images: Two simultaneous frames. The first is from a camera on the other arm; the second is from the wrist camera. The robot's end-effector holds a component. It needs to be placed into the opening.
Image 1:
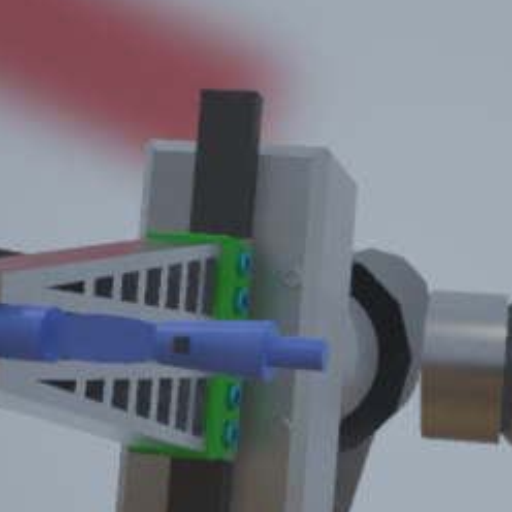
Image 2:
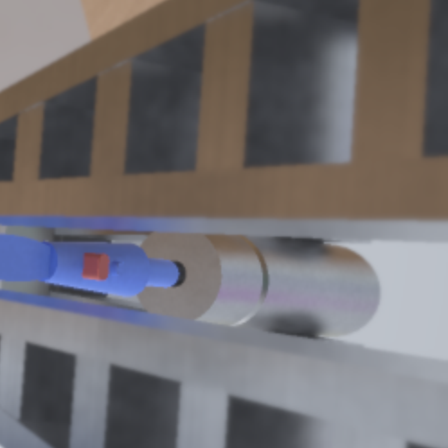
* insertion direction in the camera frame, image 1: [0.99, 0.07, -0.12]
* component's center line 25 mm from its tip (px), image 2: (10, 258)
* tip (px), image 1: (325, 355)
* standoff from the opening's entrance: 13.1 mm
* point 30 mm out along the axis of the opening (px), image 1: (150, 344)
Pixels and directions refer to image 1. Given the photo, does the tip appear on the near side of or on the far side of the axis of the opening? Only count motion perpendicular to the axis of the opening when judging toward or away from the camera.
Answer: far side
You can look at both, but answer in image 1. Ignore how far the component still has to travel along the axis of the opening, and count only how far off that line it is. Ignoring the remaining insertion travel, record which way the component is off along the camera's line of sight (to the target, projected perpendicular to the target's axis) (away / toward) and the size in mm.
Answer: Away, 10.5 mm
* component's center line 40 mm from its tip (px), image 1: (7, 331)
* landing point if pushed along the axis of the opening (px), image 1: (436, 363)
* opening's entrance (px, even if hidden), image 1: (428, 364)
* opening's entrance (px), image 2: (174, 273)
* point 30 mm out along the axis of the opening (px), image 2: (8, 256)
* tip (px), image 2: (166, 273)
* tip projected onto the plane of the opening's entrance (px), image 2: (240, 281)
